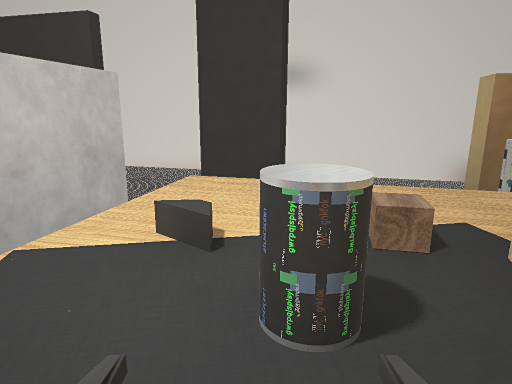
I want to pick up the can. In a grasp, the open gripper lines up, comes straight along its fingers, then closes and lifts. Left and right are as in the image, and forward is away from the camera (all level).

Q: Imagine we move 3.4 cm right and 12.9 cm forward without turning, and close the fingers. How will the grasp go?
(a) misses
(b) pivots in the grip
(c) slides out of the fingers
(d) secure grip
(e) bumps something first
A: e

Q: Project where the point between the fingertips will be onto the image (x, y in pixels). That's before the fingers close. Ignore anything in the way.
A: (307, 219)

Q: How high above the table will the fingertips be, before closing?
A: 8.1 cm

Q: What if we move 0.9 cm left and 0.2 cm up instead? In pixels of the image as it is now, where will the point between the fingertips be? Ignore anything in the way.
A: (221, 355)

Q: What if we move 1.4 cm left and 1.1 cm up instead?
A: (200, 327)

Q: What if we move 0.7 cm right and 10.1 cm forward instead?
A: (267, 235)
